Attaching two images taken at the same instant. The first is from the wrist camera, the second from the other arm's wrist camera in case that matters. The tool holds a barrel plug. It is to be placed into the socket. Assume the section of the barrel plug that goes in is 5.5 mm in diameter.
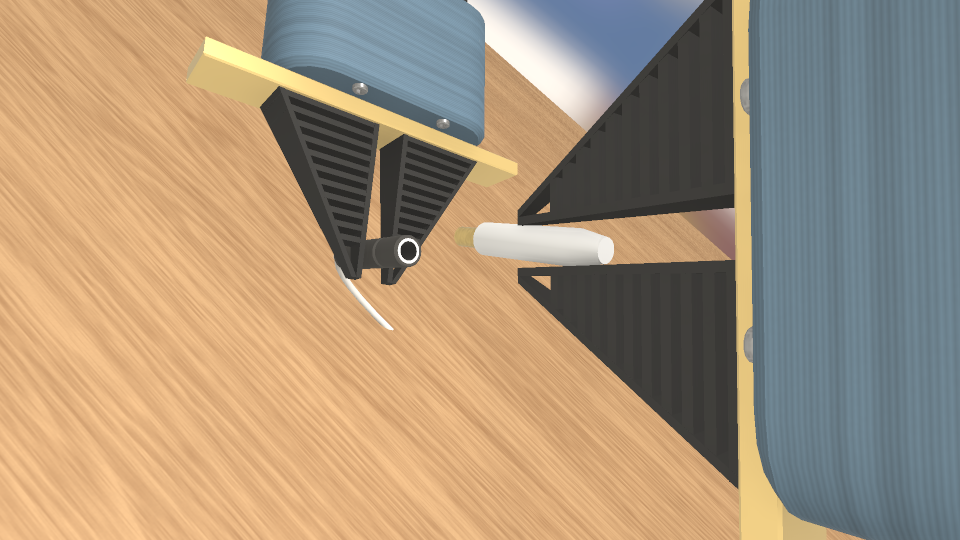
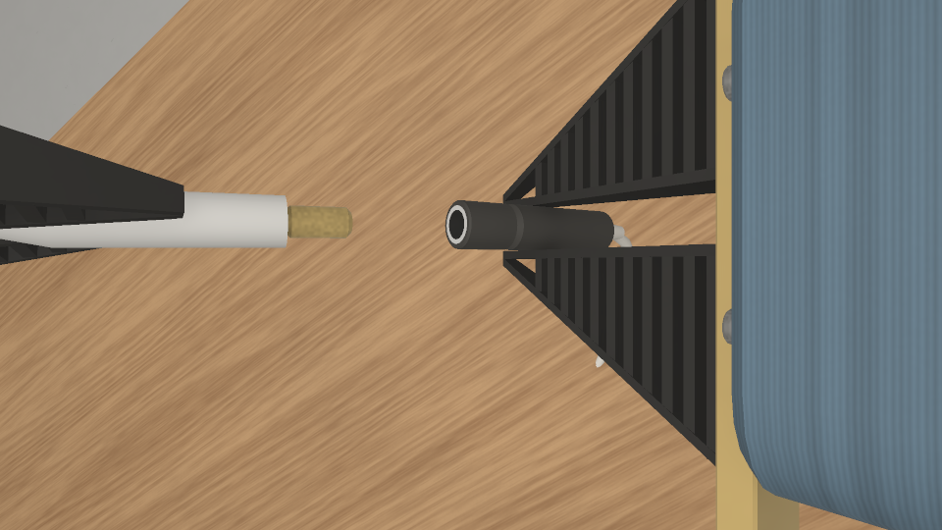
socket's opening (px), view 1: (408, 250)
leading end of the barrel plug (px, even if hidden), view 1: (460, 236)
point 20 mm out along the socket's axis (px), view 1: (447, 247)
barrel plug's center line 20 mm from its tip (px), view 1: (509, 241)
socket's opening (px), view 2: (456, 224)
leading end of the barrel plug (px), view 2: (350, 222)
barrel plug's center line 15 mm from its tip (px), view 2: (259, 221)
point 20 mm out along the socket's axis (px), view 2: (365, 220)
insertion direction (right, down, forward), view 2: [0.84, 0.00, 0.54]
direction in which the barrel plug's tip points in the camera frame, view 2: [0.90, -0.02, 0.43]
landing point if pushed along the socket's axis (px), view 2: (464, 228)
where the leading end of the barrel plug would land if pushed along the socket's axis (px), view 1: (412, 241)
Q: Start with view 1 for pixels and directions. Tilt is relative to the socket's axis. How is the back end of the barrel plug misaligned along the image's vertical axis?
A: Tilted down
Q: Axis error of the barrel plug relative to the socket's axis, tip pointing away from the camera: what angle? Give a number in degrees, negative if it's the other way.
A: 1.0
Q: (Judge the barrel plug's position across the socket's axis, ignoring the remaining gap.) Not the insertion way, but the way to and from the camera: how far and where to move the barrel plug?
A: 1.7 mm closer to the camera
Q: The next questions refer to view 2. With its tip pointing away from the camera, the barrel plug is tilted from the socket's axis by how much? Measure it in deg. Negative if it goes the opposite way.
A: -7.2
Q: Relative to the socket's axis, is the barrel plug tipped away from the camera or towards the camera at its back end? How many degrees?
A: 7.2 degrees away
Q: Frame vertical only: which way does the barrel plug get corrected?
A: Toward the top
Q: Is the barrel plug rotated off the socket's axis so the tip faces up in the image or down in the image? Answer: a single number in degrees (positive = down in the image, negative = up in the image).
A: -1.5
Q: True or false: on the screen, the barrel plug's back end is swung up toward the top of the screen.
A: False
